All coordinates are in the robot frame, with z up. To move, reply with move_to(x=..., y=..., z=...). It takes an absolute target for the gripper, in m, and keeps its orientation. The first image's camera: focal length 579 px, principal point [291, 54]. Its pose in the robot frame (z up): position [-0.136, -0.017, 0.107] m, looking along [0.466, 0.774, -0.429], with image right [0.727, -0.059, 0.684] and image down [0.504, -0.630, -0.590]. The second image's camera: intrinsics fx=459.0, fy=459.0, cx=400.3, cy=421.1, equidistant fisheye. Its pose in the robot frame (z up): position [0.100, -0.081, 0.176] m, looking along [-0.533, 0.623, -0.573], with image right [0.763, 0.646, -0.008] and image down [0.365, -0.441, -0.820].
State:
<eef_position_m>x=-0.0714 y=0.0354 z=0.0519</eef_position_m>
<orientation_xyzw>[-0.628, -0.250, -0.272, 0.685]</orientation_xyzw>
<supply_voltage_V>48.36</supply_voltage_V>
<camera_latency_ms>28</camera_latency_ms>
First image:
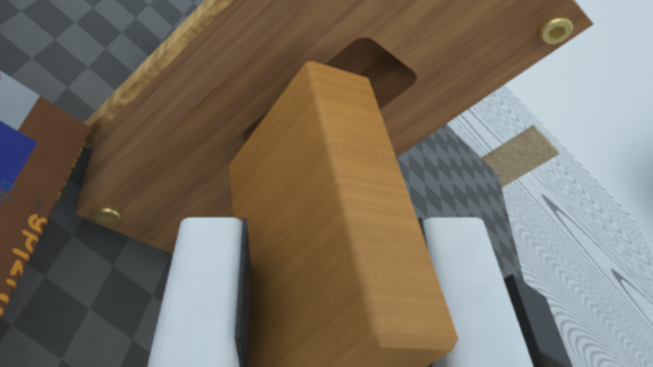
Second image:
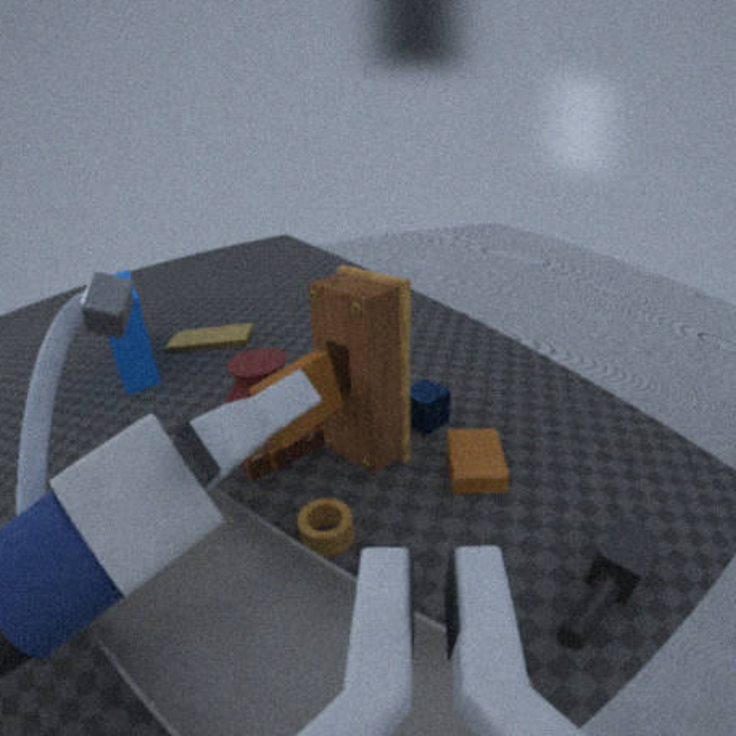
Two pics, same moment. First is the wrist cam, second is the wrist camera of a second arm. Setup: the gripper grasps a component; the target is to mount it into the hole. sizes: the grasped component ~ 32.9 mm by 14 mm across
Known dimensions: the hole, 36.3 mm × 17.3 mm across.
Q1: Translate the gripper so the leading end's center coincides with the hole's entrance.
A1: move_to(x=-0.0658, y=0.0395, z=0.0558)
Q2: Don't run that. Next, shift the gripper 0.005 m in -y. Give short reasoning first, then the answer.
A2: Now at x=-0.0714 y=0.0354 z=0.0519
Move by x=0.0000 y=-0.0050 z=0.0000
x: -0.0714 + 0.0000 = -0.0714
y: 0.0354 - 0.0050 = 0.0304
z: 0.0519 + 0.0000 = 0.0519
So: move_to(x=-0.0714, y=0.0304, z=0.0519)
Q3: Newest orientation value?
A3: [-0.628, -0.250, -0.272, 0.685]
